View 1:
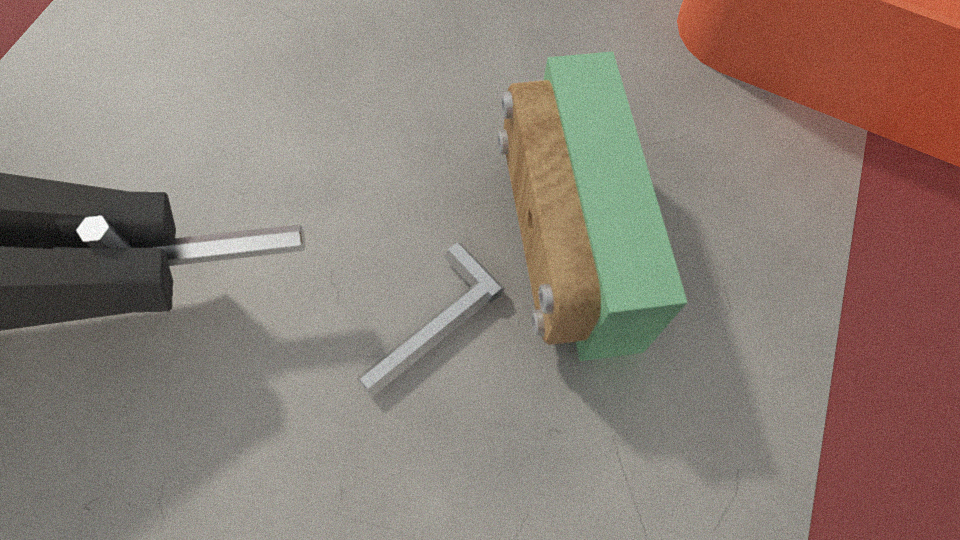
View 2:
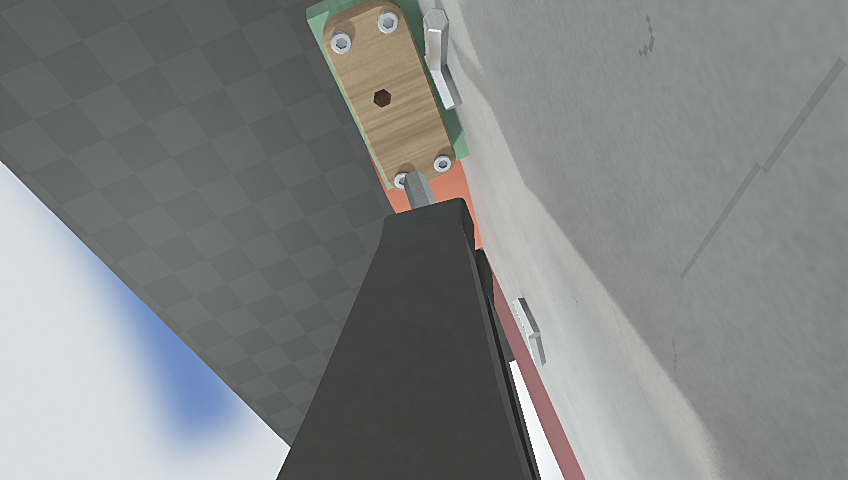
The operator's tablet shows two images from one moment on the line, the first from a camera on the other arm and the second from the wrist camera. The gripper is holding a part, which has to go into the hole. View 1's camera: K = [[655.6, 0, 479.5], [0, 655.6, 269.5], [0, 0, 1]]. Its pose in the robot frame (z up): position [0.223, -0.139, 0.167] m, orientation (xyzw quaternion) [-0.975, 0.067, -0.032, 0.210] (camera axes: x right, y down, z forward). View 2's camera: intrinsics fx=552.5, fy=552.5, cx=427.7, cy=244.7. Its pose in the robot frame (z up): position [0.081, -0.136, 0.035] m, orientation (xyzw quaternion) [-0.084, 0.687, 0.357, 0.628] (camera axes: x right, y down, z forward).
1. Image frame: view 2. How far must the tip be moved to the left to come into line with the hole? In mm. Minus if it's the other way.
0.2
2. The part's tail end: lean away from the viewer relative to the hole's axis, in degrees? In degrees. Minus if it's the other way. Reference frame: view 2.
0.0
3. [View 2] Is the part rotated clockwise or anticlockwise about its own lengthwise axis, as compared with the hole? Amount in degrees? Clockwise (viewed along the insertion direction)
0.0 degrees
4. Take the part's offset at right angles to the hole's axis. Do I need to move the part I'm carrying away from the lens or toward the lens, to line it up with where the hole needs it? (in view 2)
I need to move it toward the lens.
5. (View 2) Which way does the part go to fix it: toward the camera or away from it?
Toward the camera, 2.5 mm.
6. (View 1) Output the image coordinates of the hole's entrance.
(530, 221)
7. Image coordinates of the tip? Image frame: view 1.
(303, 237)
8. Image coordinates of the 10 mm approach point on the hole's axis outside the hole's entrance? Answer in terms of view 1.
(486, 226)
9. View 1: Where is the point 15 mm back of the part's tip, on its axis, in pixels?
(233, 245)
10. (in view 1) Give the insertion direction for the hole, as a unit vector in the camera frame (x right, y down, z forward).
[0.99, -0.12, 0.09]
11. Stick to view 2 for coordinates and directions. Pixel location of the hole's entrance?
(382, 98)
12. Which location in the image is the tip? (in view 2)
(414, 180)
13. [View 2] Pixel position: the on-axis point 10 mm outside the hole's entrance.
(386, 110)
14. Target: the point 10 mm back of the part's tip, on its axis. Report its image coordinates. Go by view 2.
(422, 200)
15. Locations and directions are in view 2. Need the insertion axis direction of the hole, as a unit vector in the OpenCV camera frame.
[-0.20, -0.56, 0.80]
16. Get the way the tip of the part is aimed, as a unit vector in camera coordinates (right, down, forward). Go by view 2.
[-0.20, -0.56, 0.80]
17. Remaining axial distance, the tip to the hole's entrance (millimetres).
50.3 mm
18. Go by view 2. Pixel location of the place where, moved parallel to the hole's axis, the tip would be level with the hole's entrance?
(385, 105)
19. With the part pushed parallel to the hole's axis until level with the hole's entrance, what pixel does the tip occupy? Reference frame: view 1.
(528, 212)
